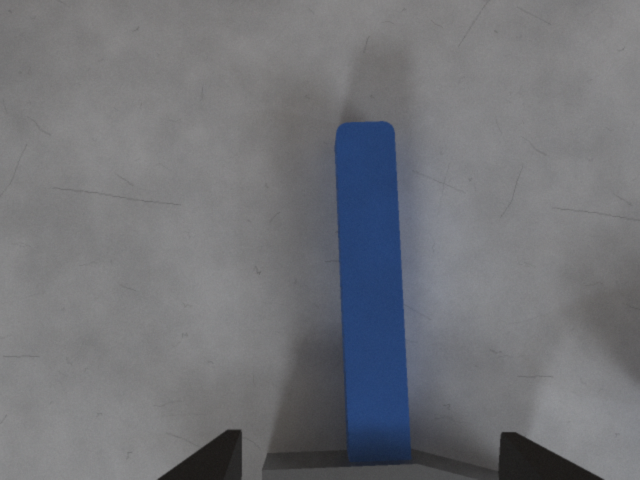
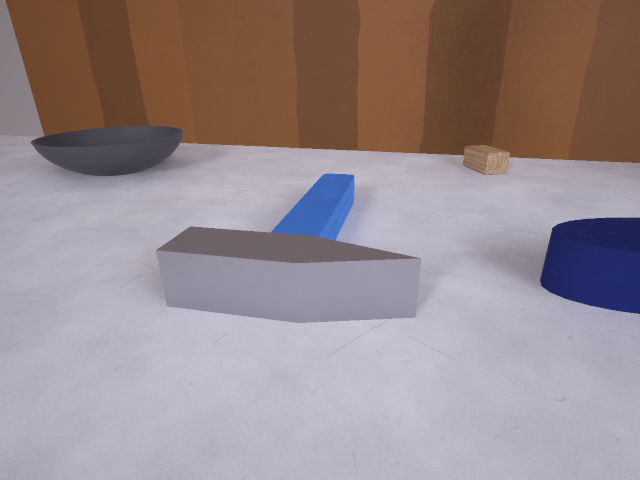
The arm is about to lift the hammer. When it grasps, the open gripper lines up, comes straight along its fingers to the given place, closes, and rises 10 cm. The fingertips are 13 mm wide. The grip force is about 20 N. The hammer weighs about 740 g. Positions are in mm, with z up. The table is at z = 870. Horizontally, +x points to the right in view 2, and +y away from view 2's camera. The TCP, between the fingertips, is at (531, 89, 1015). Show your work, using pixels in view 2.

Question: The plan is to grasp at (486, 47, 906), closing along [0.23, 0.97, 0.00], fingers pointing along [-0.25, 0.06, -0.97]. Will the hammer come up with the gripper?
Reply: Open fingertips: (132, 258) and (209, 208)
Their height above the table: 36 mm
Way in: clear.
Between the pads: nothing. They close 4 mm short of it.
Answer: No.
